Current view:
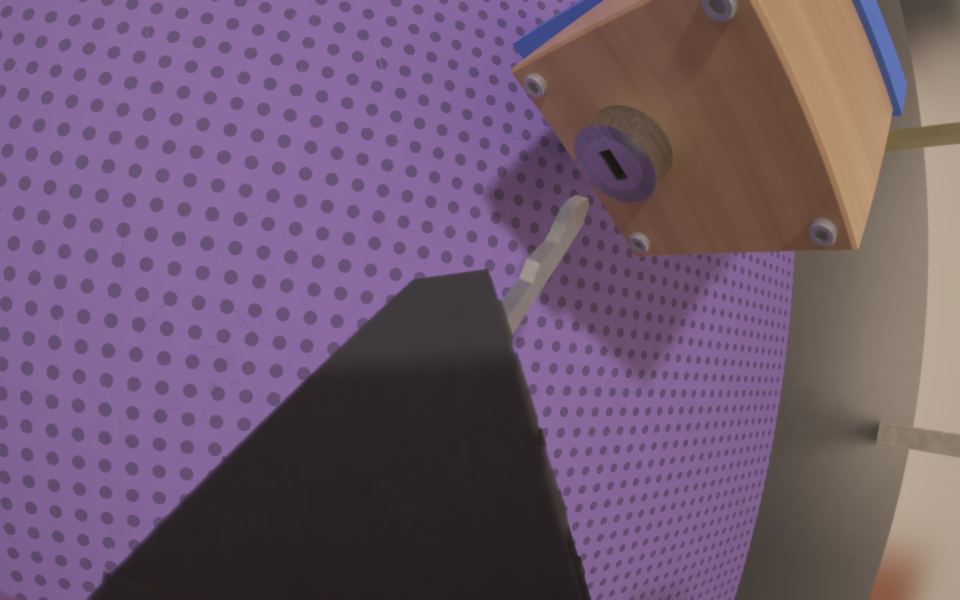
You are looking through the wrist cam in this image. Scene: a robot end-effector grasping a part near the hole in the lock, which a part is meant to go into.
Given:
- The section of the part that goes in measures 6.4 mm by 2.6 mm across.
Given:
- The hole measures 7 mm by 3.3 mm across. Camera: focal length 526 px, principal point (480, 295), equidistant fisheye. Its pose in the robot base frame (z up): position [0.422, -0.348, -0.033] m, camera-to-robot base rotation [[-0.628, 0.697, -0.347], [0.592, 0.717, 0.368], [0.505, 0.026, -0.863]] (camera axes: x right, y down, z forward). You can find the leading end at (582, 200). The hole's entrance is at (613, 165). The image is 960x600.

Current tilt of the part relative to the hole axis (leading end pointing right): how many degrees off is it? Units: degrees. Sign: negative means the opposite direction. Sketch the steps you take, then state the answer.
Leading end at (582, 200)
20 mm back along its center line: (532, 276)
If it were straight, that would be at (518, 272)
The difference has a component of 12.5 px right
At about 5.92 px/mm, that's 12.5 / 5.92 = 2.1 mm
Its back end leans asin(2.1 / 20) = 6° that way, so its leading end points left
So: -6
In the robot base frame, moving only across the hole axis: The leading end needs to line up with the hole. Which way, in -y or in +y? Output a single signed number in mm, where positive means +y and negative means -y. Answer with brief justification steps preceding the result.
Move right ≈ 0.0 mm, along [0.00, 0.91, 0.42]
Move away from the camera ≈ -2.3 mm, along [0.00, 0.42, -0.91]
y: 0.0 × 0.91 + -2.3 × 0.42 = -1.0 mm
So: -1.0
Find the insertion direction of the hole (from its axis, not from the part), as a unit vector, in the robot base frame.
[-1.00, 0.00, 0.00]
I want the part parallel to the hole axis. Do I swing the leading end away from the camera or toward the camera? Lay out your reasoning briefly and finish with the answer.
Leading end at (582, 200)
20 mm back along its center line: (532, 276)
If it were straight, that would be at (518, 272)
The difference has a component of 4.5 px toward the camera
At about 2.53 px/mm, that's 4.5 / 2.53 = 1.8 mm
Its back end leans asin(1.8 / 20) = 5° that way, so its leading end points away from the camera
So: Toward
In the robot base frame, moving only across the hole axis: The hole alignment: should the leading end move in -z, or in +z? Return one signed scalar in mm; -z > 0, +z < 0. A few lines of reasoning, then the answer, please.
Move right ≈ 0.0 mm, along [0.00, 0.91, 0.42]
Move away from the camera ≈ -2.3 mm, along [0.00, 0.42, -0.91]
z: 0.0 × 0.42 + -2.3 × -0.91 = 2.1 mm
So: -2.1
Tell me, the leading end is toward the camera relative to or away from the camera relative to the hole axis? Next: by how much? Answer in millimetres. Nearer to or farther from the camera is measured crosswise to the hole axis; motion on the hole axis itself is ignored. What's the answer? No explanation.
2.3 mm away
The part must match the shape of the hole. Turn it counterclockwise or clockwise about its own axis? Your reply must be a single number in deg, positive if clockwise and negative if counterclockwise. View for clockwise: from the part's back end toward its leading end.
-33
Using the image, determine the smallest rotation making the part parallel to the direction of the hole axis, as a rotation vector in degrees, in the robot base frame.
[0, 7, -3]
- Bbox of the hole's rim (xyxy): [598, 149, 628, 180]
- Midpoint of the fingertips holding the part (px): (480, 346)
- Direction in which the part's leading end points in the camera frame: [0.52, -0.73, 0.43]
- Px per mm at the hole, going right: 5.2
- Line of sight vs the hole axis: 49 degrees
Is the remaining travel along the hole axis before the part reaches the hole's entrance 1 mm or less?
No
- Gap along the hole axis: 9.7 mm
